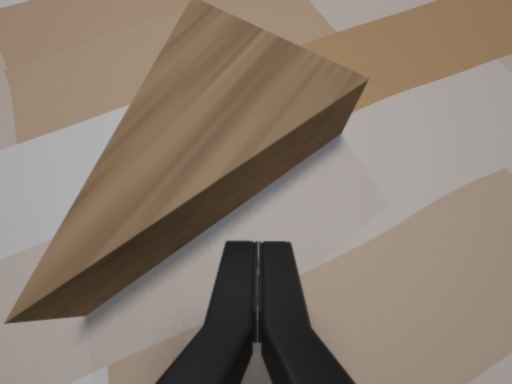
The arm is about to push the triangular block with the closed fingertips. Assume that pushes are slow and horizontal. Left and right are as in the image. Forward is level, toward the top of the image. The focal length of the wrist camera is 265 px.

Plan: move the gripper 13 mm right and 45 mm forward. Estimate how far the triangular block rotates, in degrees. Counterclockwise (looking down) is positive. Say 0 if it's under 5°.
15

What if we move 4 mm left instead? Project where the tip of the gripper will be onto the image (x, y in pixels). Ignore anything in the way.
[245, 257]

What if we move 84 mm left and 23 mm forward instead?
[28, 193]

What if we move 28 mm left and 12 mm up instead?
[161, 251]

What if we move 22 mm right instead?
[323, 257]

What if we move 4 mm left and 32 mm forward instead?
[247, 169]

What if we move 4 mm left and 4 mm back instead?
[247, 270]
